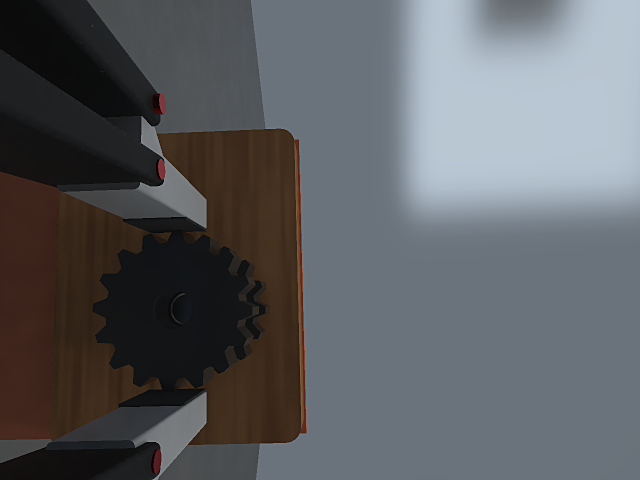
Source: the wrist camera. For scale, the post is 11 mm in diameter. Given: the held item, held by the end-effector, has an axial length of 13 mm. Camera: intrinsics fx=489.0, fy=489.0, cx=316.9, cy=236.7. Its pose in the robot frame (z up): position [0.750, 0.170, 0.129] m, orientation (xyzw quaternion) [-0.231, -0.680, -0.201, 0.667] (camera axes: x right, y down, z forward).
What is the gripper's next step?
It's lined up and straight, so push it straight on.

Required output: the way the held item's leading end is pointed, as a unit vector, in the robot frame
[-0.73, 0.69, 0.00]

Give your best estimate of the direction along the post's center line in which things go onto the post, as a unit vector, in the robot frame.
[-0.73, 0.69, 0.00]

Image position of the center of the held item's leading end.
[185, 308]

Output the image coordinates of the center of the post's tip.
[186, 308]

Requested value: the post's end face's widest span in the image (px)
29

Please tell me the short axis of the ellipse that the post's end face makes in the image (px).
28

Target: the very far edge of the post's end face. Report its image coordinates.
[172, 309]

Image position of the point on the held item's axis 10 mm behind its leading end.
[175, 309]

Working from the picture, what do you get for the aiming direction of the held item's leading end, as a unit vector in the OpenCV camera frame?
[0.03, 0.14, 0.99]

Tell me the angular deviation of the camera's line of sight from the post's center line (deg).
17

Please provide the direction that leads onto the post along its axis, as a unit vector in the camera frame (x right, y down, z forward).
[0.03, 0.14, 0.99]

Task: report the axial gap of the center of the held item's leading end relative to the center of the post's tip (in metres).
0.002

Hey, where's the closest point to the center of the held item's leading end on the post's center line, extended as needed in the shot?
[184, 308]

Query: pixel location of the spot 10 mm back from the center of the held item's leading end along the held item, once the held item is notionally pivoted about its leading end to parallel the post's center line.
[175, 309]

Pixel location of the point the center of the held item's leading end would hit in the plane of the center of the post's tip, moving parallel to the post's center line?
[187, 308]

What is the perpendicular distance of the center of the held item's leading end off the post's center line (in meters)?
0.000
